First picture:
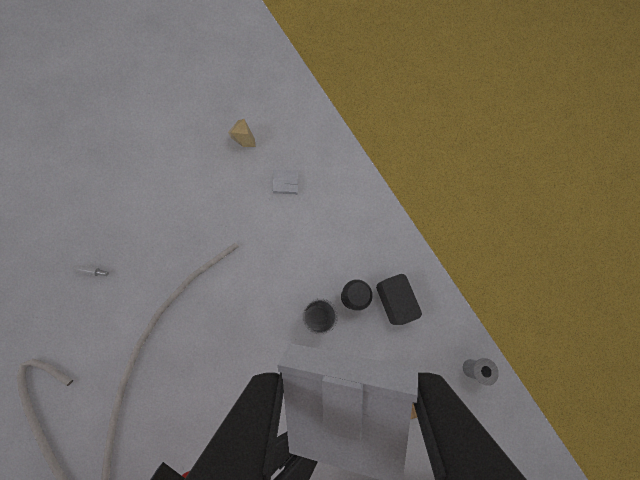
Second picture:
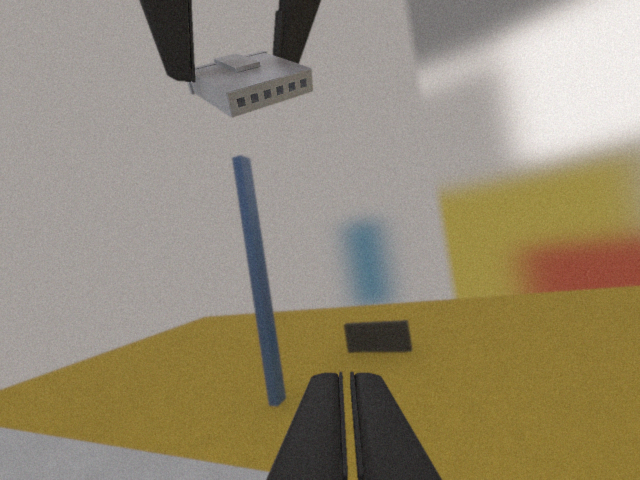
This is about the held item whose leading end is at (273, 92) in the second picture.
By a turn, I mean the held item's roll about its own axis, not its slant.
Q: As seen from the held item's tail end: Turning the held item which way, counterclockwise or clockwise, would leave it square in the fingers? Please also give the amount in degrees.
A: 16° counterclockwise
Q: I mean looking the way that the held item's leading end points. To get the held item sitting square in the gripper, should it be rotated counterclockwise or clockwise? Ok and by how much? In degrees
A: 16° counterclockwise
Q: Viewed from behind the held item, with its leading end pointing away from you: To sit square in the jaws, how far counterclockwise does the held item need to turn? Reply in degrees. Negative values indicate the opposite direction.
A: 16
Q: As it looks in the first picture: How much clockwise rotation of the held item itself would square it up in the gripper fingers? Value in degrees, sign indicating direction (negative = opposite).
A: -16
